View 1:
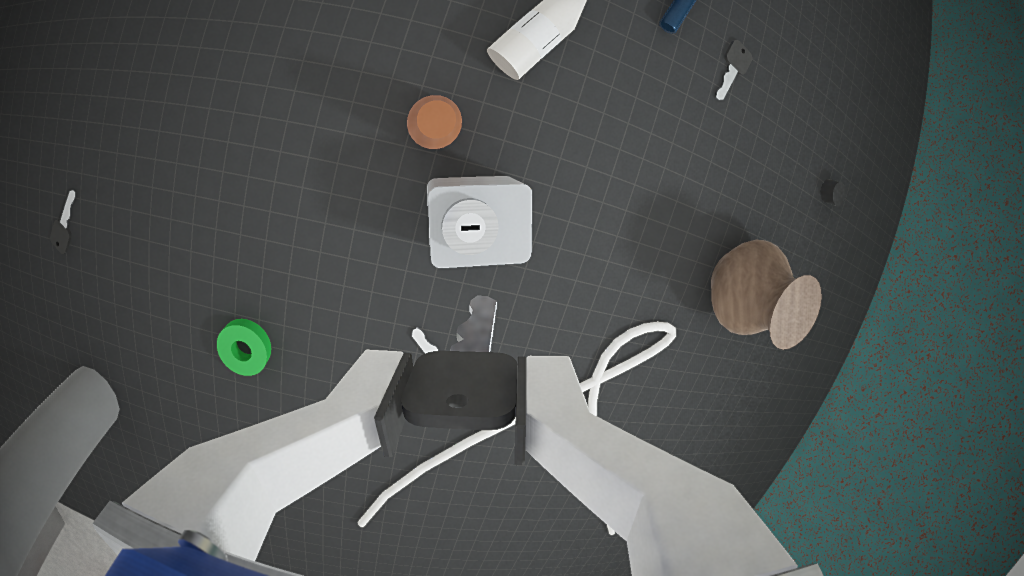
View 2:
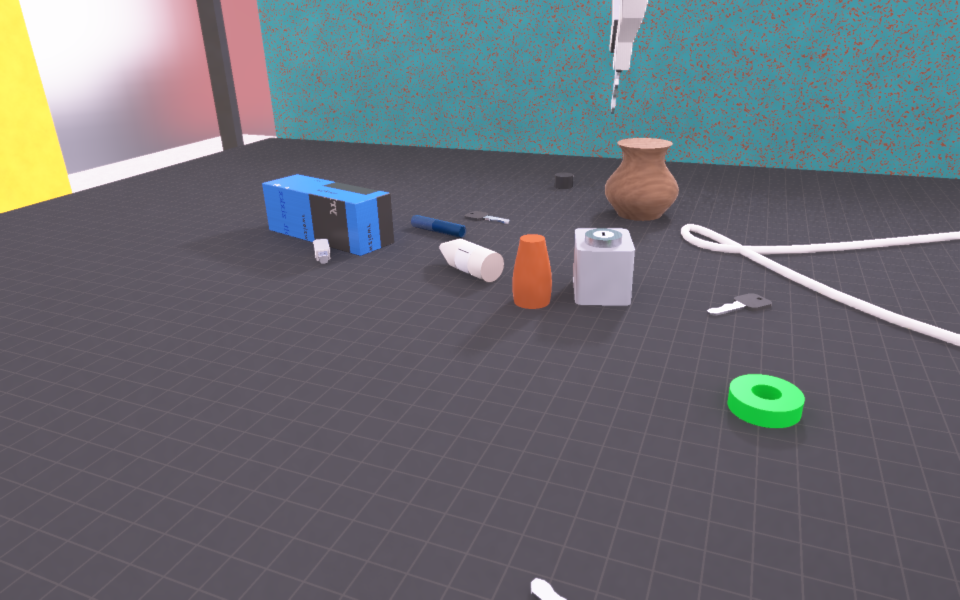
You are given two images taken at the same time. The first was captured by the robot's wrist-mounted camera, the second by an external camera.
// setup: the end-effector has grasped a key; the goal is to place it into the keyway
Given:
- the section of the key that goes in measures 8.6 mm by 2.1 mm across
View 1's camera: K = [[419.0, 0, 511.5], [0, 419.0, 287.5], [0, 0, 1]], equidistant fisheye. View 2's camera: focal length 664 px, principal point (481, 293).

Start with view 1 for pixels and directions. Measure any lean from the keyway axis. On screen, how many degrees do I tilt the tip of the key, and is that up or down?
3°, down
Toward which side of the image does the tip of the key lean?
Right
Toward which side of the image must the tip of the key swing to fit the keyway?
Left
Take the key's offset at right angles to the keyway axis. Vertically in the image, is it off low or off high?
Low
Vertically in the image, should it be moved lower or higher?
Higher
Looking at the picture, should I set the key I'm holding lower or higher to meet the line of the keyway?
higher
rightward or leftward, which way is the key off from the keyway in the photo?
leftward
